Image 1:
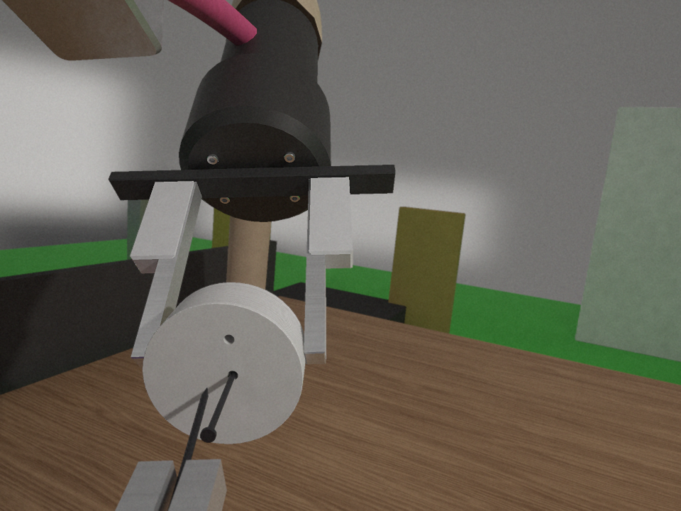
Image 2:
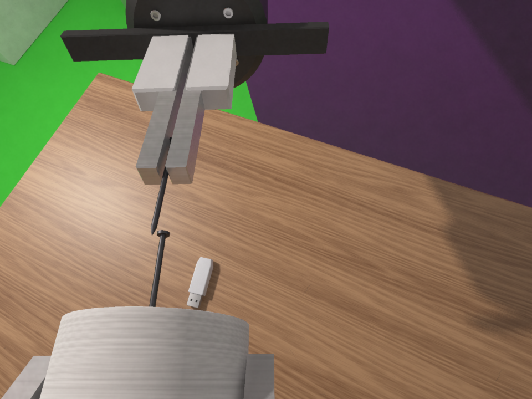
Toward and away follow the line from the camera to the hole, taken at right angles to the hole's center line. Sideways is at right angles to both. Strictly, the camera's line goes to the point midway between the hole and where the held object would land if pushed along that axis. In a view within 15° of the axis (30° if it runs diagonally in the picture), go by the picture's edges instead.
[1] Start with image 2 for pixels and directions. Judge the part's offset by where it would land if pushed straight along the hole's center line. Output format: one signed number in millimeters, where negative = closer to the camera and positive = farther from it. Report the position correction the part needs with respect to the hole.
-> -1.6
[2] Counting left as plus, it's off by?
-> -1.2 mm
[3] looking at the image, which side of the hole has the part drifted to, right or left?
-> right
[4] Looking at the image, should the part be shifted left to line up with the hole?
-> Yes
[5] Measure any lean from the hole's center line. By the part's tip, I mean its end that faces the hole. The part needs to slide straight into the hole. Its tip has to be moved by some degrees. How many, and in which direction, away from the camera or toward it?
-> 12.5 degrees, away from the camera.
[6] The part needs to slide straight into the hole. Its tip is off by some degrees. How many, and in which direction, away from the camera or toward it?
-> 12.5 degrees, toward the camera.
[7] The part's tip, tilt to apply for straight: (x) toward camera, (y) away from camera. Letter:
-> y
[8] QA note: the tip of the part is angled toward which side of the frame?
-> Left
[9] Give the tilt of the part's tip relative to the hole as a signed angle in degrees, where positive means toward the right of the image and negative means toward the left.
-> -2.6°
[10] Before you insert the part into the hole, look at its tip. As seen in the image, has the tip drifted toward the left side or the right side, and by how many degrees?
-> The left side, 2.6 degrees
